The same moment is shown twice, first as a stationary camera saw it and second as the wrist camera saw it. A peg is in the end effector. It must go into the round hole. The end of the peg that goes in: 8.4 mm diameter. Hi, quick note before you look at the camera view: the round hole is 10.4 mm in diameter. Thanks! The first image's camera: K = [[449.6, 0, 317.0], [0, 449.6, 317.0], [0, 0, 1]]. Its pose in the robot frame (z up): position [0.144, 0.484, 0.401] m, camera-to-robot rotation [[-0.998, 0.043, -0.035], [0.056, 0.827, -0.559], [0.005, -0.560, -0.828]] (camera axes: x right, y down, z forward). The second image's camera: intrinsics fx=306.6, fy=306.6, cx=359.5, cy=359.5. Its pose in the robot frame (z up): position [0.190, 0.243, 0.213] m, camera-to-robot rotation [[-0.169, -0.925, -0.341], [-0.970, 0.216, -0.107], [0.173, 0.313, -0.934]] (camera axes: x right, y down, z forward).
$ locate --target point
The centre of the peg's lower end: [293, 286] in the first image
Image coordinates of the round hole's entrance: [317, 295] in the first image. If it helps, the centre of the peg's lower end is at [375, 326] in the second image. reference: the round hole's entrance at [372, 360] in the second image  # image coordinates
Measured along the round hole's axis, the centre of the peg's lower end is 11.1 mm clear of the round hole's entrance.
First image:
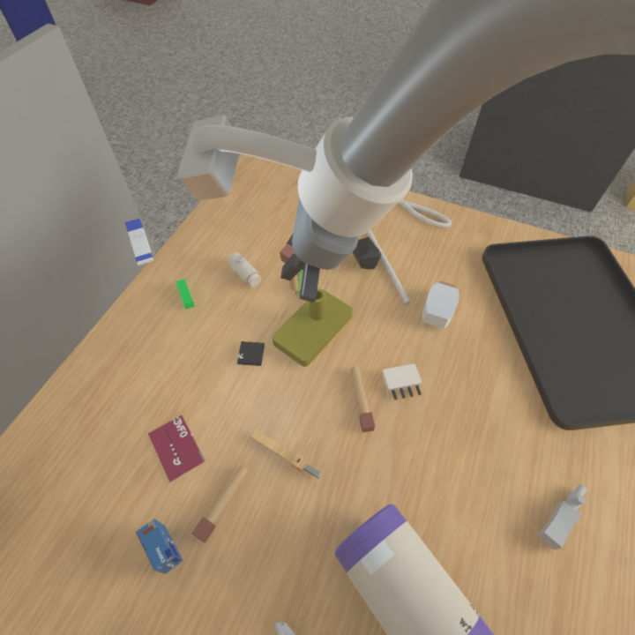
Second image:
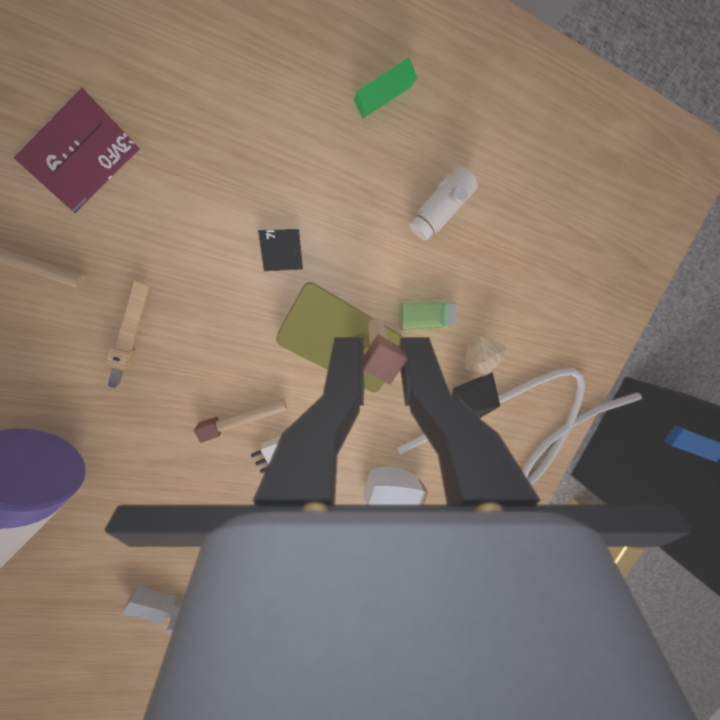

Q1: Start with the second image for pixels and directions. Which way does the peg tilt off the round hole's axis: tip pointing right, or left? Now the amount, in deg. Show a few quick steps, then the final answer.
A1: Tip at [375, 326]
50 mm back along its center line: [382, 353]
If it were straight, that would be at [405, 353]
The difference has a component of 22.2 px left
At about 2.56 px/mm, that's 22.2 / 2.56 = 8.7 mm
Its rear end leans asin(8.7 / 50) = 10° that way, so its tip points right
Answer: 10° right

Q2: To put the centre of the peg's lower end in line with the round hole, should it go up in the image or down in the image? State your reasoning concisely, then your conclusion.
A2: Tip at [375, 326], round hole at [372, 360]
Gap along the axis ≈ 11.1 mm
Pushed straight in, it lands at [371, 321]
Its miss has a component of 38.4 px up in the image
Scale that way ≈ 1.68 px/mm
Offset = 38.4 / 1.68 = 22.9 mm
Answer: down

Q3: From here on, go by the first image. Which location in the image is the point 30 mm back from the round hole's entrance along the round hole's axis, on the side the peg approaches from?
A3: [317, 275]

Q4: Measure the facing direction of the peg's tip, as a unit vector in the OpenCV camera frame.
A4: [0.02, 0.41, 0.91]

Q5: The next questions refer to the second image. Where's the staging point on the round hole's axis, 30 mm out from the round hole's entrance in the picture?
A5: [384, 379]

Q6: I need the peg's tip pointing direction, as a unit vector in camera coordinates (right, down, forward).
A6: [0.00, -0.31, 0.95]

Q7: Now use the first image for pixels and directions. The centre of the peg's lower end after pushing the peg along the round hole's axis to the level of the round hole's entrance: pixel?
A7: [294, 293]

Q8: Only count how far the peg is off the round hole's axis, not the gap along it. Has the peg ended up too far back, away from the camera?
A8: Yes

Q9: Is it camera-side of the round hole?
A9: No.
